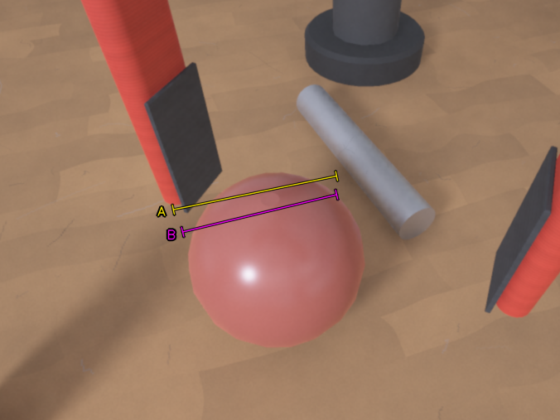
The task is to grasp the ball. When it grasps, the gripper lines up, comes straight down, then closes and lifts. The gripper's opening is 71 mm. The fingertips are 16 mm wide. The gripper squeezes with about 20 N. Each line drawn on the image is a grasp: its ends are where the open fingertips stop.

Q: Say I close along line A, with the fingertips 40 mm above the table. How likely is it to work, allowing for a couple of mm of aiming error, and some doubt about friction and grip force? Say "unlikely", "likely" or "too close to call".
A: unlikely
